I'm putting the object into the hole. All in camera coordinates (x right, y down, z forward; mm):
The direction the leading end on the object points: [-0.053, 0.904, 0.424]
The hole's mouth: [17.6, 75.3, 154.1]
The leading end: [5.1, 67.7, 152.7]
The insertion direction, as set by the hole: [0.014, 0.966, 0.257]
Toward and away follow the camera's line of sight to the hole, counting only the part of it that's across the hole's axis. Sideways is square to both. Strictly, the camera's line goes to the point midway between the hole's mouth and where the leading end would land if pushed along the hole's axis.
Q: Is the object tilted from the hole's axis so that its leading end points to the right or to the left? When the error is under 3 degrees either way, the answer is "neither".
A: Left

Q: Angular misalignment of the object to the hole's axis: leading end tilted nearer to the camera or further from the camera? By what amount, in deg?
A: Further, 10 degrees

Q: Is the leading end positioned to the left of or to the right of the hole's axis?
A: Left
